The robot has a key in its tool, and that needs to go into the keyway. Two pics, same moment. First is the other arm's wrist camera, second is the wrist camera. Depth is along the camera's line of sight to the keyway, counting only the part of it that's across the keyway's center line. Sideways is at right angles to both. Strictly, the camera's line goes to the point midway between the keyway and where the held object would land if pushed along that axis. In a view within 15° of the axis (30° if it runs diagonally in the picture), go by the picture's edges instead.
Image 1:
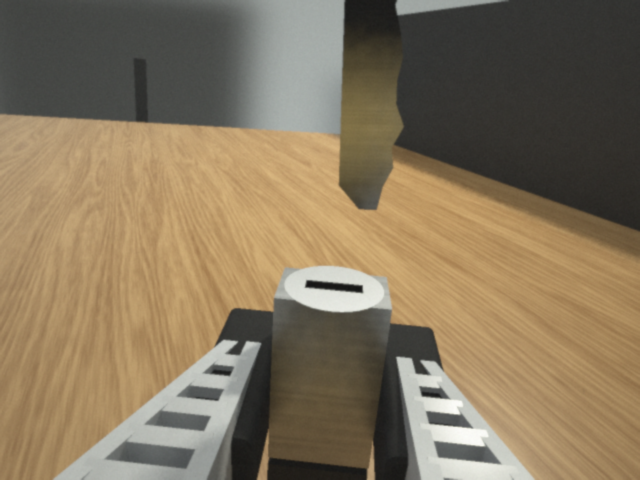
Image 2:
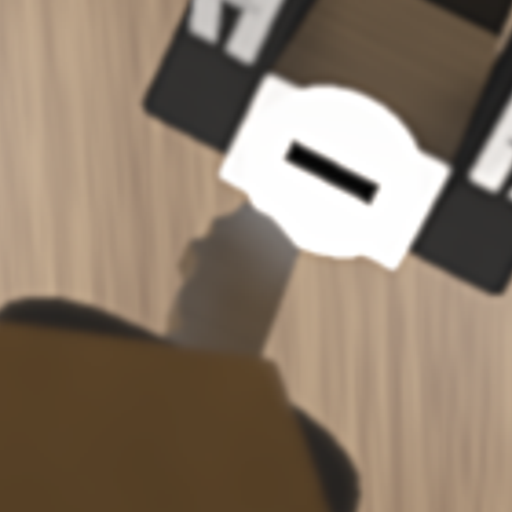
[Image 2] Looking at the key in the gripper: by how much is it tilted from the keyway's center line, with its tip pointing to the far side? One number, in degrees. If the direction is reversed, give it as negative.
7.0
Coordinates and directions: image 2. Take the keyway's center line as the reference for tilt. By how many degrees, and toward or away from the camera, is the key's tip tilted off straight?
7.0 degrees, away from the camera.
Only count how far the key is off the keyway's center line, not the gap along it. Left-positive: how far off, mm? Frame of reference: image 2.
3.2 mm
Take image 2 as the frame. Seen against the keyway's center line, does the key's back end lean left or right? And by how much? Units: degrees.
Right, 2.8°
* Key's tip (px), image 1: x=367, y=206
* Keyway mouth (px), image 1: x=334, y=286
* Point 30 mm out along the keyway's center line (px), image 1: x=356, y=39
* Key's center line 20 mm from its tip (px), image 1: x=379, y=26
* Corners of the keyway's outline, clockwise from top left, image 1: x=306, y=280, x=362, y=285, x=363, y=293, x=304, y=288
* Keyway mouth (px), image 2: x=331, y=172
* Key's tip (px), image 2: x=254, y=219
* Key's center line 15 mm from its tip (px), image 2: x=216, y=306
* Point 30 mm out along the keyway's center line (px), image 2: x=223, y=376
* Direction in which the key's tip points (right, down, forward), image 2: [0.22, -0.25, 0.94]
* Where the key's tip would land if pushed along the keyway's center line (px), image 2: x=293, y=152
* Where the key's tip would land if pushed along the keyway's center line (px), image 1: x=358, y=289
